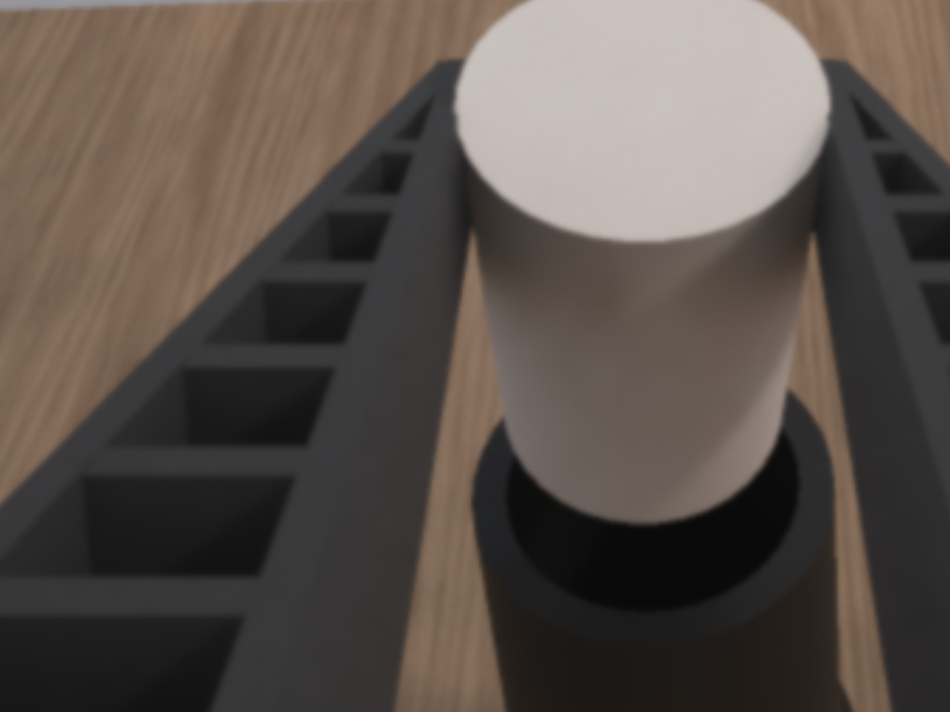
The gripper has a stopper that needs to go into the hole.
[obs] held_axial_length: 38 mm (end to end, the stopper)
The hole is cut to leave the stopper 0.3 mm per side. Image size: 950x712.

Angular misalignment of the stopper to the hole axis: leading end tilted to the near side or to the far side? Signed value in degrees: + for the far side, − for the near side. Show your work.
If it were straight, the stopper would be seen about 42° from end-on
It's seen about 36° from end-on
Its rear end leans 42 - 36 = 6° to the near side, so its leading end points to the far side
=> 6
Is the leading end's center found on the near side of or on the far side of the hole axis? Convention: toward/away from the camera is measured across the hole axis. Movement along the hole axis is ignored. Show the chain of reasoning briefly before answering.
Leading end at (642, 396), hole at (652, 481)
Gap along the axis ≈ 13.6 mm
Pushed straight in, it lands at (652, 497)
Its miss has a component of 15.7 px to the near side
Scale that way ≈ 8.73 px/mm
Offset = 15.7 / 8.73 = 1.8 mm
=> near side
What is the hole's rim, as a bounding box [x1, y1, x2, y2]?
[506, 369, 798, 611]
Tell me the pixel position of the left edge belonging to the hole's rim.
(506, 497)
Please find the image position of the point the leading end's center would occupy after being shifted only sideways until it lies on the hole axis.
(642, 381)
